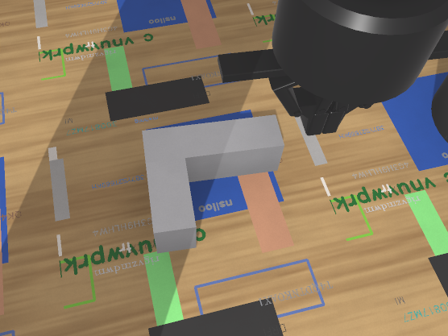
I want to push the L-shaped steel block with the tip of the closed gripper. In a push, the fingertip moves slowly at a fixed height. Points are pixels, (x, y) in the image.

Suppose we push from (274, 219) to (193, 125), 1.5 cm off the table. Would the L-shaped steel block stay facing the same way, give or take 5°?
No.
